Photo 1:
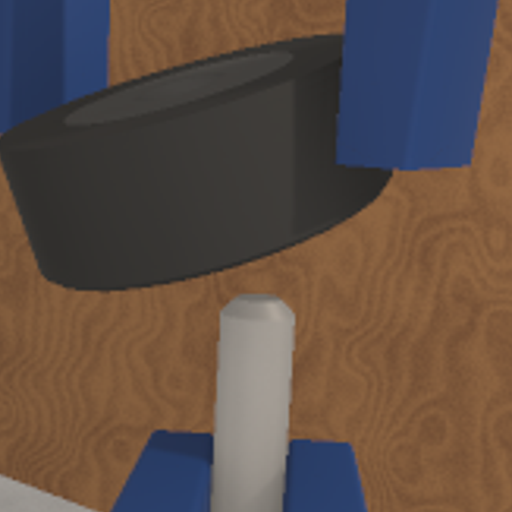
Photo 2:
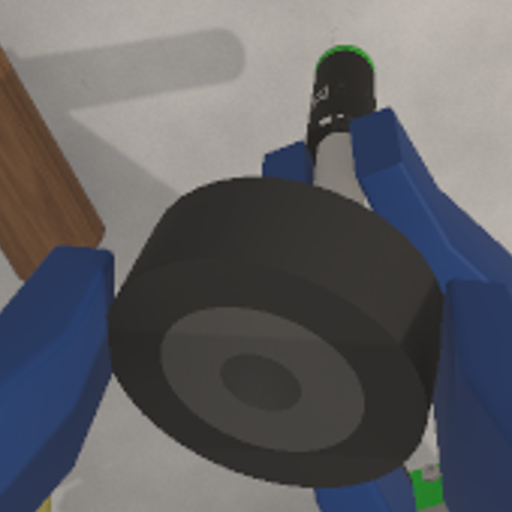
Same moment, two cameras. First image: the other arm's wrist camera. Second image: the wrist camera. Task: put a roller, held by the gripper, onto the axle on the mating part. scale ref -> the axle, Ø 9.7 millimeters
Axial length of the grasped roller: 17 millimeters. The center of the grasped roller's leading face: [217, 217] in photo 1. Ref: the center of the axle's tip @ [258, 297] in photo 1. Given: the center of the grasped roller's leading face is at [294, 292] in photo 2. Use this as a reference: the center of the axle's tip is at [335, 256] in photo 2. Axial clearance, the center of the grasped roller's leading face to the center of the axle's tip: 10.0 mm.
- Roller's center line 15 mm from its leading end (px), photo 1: [184, 105]
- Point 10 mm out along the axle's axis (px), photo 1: [262, 221]
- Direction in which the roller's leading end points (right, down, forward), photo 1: [0.26, 0.92, 0.30]
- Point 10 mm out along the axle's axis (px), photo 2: [333, 287]
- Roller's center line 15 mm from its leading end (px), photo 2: [265, 369]
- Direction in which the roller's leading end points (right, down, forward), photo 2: [0.26, -0.56, 0.78]
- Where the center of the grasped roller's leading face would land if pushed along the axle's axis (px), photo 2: [298, 261]
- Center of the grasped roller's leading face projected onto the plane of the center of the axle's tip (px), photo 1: [213, 292]

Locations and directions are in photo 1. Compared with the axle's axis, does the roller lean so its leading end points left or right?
Right

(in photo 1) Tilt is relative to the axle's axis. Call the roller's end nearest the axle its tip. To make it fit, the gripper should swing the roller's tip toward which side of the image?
Left

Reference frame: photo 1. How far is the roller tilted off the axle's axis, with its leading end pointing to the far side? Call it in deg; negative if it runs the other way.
10

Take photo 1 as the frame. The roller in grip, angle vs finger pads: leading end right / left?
Right

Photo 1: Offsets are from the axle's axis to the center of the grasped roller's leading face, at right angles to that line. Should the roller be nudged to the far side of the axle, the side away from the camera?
No

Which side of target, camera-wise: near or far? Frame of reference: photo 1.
Far.

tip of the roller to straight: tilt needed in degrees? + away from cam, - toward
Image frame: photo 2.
+18°

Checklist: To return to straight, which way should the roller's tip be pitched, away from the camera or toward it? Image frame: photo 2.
The tip should be pitched 18° away from the camera.
